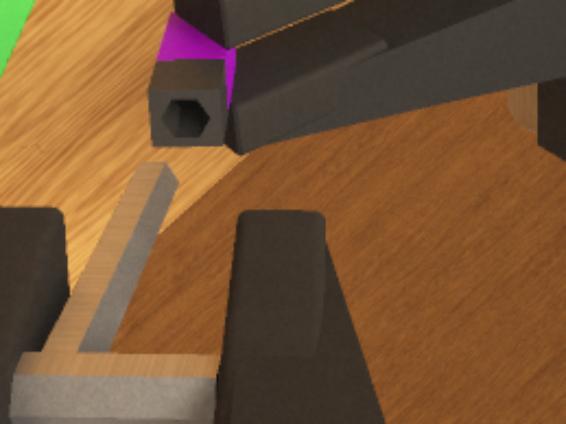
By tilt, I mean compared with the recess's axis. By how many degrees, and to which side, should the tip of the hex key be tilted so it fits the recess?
5.4° to the left
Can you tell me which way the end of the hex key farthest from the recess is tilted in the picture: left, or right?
Left
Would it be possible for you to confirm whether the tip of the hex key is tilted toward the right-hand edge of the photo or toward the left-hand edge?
It is tilted toward the right-hand edge.
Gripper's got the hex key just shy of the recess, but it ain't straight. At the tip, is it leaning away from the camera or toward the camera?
Away
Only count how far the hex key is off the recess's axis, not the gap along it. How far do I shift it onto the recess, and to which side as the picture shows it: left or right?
2.0 mm to the right
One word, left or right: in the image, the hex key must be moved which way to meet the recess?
right
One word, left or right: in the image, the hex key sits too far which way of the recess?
left
